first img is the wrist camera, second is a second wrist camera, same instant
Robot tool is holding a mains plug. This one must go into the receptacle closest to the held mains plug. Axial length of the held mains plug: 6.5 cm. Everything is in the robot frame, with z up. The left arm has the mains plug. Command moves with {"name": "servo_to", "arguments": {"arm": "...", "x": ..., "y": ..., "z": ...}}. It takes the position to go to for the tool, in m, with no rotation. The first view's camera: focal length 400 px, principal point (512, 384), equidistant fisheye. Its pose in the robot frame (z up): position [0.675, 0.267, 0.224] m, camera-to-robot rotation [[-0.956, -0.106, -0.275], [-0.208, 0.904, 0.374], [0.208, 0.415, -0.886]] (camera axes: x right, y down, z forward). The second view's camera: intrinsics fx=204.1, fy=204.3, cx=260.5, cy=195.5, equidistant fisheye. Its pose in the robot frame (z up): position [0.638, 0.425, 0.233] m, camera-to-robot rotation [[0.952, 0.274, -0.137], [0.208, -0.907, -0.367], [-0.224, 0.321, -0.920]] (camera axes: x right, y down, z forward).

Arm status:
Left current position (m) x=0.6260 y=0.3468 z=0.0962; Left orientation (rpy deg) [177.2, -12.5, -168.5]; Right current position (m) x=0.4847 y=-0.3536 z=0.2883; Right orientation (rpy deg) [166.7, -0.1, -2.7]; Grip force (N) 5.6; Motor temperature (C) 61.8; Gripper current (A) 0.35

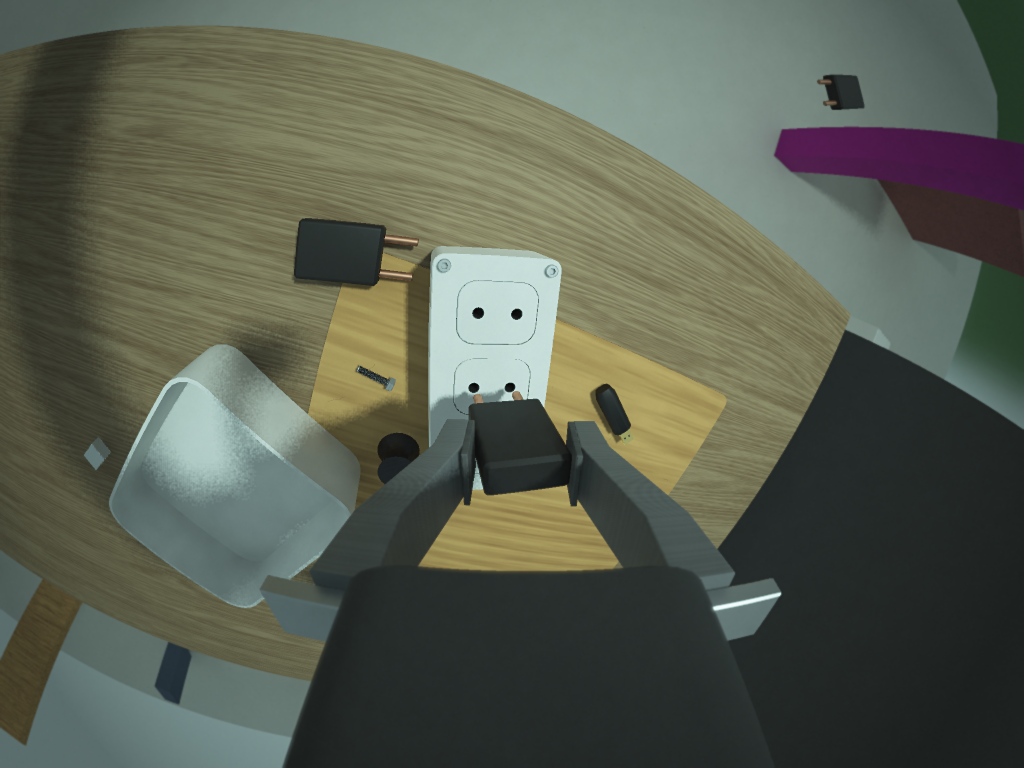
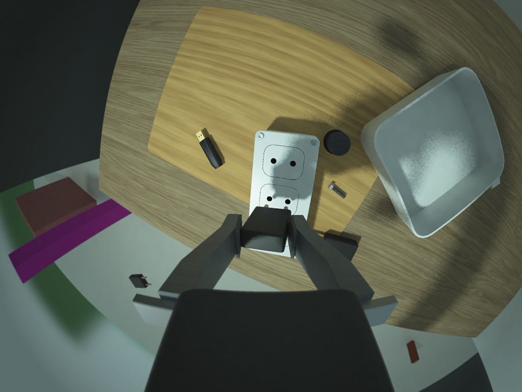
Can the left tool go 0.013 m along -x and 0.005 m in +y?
{"name": "servo_to", "arguments": {"arm": "left", "x": 0.6130, "y": 0.3518, "z": 0.0962}}

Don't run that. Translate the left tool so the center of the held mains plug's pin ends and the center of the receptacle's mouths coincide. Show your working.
Now at x=0.6260 y=0.3468 z=0.0962
Move by x=-0.0003 y=0.0020 z=-0.0137
x: 0.6260 - 0.0003 = 0.6257
y: 0.3468 + 0.0020 = 0.3488
z: 0.0962 - 0.0137 = 0.0825
Answer: {"name": "servo_to", "arguments": {"arm": "left", "x": 0.6257, "y": 0.3488, "z": 0.0825}}

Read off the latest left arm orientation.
[177.2, -12.5, -168.5]
